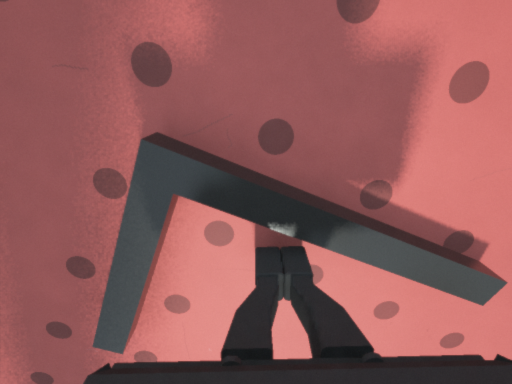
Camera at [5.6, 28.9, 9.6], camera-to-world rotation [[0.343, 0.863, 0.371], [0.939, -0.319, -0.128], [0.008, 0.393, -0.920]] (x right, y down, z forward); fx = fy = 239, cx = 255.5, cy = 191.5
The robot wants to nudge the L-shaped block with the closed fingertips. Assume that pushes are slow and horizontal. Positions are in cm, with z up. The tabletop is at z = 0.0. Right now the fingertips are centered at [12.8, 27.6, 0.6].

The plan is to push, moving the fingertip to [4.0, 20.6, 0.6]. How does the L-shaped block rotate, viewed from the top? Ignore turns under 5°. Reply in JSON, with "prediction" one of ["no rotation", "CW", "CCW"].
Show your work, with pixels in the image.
The push goes from [279, 259] to [23, 129].
In the image, it goes mostly left.
The center of mass is at [255, 244].
The push's line passes through the center of mass.
Pushing left, through the center of mass, slides it with almost no turn.
Answer: {"prediction": "no rotation"}
